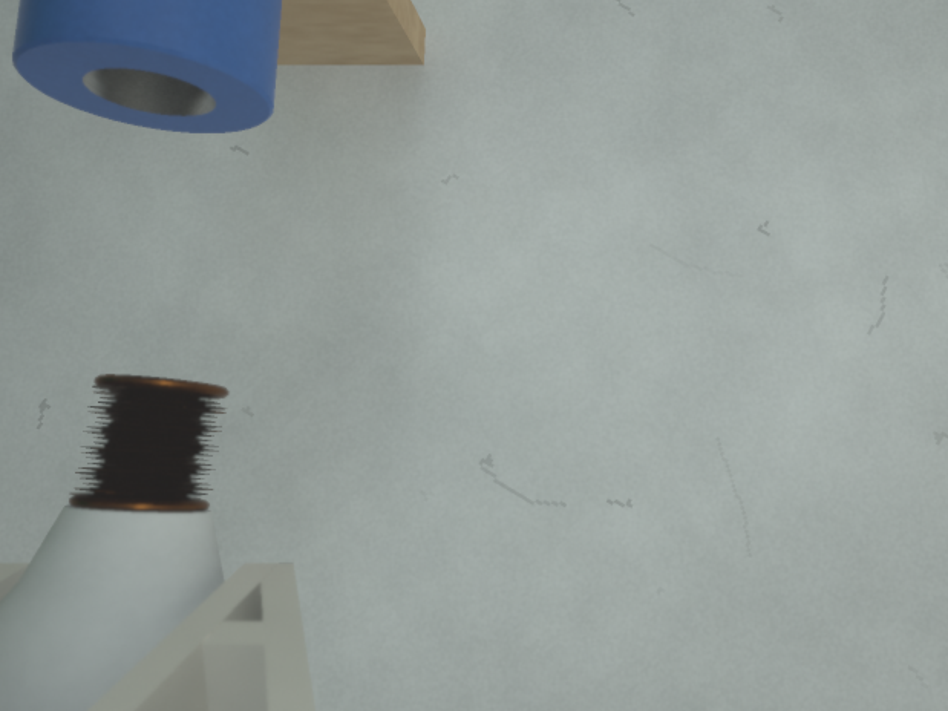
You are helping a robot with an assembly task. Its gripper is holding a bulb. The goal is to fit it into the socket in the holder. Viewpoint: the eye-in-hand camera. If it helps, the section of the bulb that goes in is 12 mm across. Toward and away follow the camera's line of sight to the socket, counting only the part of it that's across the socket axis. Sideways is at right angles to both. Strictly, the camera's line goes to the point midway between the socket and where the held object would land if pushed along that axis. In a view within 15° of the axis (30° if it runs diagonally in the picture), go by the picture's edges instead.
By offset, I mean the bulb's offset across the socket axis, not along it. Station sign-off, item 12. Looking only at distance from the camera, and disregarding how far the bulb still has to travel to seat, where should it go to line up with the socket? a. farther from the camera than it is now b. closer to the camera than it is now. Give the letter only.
a
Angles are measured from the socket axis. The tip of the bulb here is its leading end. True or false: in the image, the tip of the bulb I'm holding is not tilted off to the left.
True
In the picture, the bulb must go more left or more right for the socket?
More left
